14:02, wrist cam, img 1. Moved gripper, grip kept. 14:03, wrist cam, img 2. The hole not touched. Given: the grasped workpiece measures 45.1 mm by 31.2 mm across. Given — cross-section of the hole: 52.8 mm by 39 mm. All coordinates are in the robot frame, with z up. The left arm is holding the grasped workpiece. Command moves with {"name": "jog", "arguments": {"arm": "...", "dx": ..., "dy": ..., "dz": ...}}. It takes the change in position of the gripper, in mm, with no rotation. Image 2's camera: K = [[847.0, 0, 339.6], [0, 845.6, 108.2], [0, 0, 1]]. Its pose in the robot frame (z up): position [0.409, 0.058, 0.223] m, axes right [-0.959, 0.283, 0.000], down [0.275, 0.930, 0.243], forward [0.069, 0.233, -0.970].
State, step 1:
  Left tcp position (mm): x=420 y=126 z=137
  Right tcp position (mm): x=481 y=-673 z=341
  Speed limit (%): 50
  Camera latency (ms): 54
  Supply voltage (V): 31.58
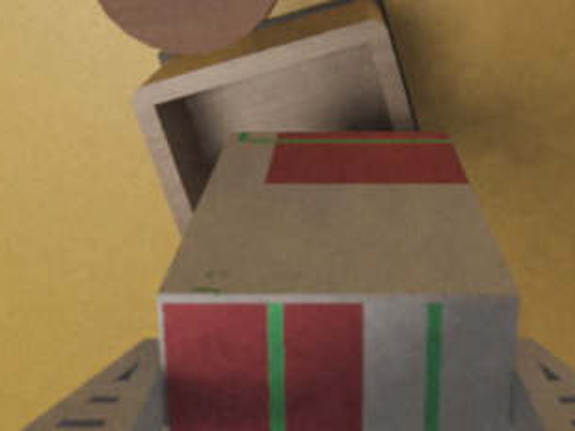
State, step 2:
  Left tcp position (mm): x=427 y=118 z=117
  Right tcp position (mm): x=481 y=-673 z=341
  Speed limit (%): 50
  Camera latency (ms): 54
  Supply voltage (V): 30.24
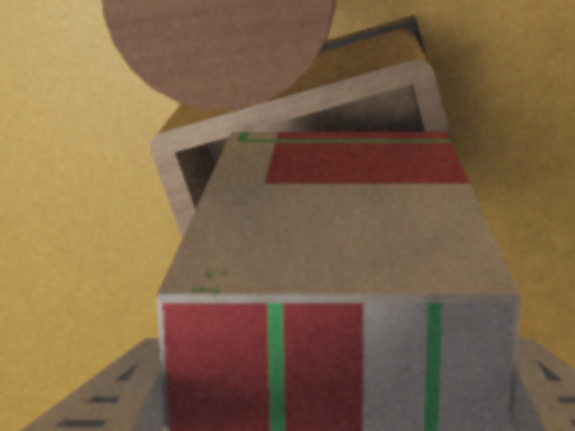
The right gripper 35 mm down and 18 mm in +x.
{"name": "jog", "arguments": {"arm": "right", "dx": 18, "dy": 0, "dz": -35}}

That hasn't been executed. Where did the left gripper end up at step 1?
x=420 y=126 z=137

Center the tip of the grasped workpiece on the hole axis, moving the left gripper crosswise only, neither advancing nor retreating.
{"name": "jog", "arguments": {"arm": "left", "dx": 4, "dy": 0, "dz": 0}}
